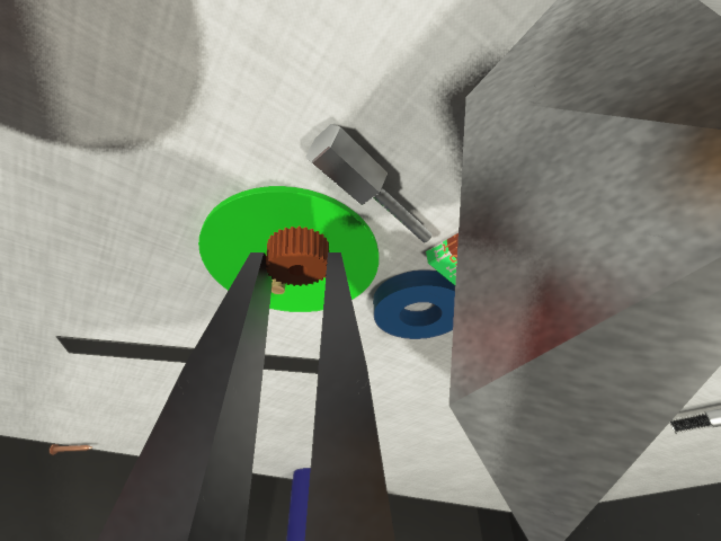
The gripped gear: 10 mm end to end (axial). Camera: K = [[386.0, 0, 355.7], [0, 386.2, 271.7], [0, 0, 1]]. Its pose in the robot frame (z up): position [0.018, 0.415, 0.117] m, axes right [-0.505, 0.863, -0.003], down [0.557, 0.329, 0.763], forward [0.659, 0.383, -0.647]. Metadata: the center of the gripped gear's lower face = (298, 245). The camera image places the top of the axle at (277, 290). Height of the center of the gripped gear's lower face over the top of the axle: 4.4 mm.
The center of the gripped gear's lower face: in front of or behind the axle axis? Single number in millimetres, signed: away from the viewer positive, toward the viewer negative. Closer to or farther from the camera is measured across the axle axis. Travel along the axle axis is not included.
-32.4
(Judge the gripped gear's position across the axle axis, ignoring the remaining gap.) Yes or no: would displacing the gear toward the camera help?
No
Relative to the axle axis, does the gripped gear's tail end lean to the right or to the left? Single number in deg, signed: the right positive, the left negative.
+6
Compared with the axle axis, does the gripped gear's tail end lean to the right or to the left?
Right
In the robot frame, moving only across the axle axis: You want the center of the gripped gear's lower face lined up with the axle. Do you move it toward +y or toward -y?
+y
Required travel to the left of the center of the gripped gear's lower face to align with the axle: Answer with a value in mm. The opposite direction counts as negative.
+4.9
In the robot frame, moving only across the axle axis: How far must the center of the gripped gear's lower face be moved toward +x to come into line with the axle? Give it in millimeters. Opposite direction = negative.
+32.5
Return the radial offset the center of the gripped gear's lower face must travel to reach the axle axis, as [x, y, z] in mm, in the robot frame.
[32.5, 4.7, 0.0]
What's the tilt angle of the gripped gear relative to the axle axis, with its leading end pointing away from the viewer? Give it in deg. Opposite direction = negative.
-7
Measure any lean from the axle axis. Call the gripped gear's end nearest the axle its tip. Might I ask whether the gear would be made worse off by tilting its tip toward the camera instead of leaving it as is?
Yes
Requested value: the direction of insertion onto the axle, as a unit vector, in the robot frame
[0.00, 0.00, -1.00]
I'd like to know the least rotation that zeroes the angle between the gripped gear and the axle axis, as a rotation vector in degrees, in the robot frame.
[7, -5, 0]
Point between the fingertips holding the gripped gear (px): (299, 264)
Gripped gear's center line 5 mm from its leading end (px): (298, 257)
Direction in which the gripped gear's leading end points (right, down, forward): [-0.06, -0.85, 0.53]
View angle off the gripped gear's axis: 54°
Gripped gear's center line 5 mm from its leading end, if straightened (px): (297, 256)
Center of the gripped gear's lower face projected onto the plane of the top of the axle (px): (299, 236)
